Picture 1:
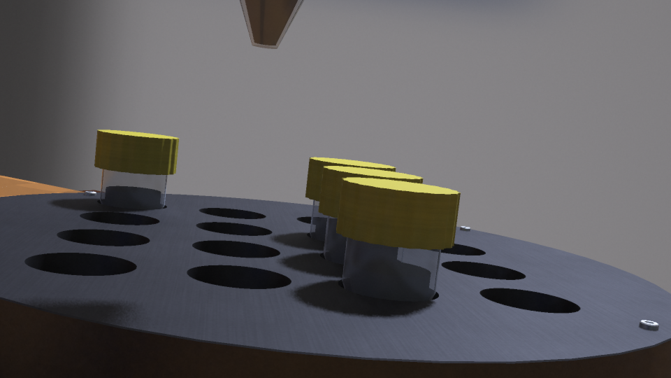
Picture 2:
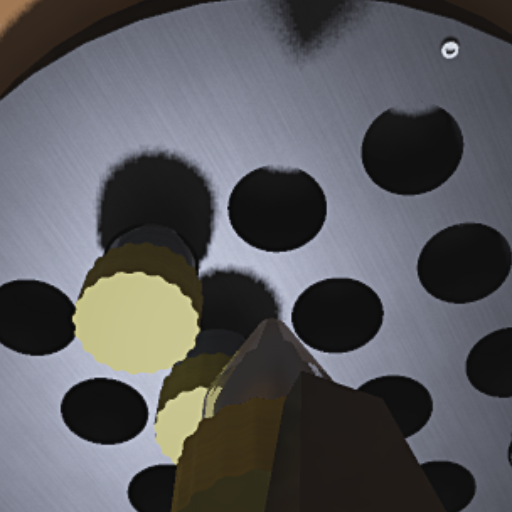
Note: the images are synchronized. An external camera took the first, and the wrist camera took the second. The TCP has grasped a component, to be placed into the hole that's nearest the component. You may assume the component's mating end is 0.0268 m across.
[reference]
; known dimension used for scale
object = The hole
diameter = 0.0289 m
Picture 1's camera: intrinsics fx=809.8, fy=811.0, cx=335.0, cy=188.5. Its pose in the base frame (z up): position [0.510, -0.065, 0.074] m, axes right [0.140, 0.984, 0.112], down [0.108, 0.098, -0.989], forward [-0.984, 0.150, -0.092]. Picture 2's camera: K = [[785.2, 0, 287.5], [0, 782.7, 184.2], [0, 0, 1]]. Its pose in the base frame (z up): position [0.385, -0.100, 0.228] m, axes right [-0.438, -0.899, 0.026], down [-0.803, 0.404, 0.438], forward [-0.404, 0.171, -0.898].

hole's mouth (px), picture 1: [239, 276]
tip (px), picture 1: [264, 46]
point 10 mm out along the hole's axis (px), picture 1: [243, 240]
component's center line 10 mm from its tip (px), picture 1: [269, 8]
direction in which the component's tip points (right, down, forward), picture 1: [-0.12, 0.99, 0.06]
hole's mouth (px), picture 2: [277, 209]
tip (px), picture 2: [272, 330]
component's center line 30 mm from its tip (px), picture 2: [273, 434]
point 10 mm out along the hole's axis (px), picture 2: [277, 226]
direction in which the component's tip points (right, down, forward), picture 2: [-0.02, -0.47, 0.88]
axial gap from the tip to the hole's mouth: 62.9 mm
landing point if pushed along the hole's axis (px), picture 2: [270, 199]
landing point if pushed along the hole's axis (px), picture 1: [240, 279]
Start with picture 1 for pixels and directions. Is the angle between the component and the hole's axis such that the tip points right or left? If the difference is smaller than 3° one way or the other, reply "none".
none
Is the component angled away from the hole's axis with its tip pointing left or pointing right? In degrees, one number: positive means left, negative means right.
0.8
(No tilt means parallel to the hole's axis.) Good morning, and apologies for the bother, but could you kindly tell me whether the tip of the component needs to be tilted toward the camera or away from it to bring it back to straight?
Away
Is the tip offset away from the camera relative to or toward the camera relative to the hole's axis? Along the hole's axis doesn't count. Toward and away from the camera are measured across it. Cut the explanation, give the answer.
toward
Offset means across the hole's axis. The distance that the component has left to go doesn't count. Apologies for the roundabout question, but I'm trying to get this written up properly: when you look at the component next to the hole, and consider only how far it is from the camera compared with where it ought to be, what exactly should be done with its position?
Move it farther from the camera
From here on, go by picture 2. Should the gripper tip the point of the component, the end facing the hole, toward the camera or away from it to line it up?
Away from it
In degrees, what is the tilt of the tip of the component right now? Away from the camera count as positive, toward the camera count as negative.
-1.9°
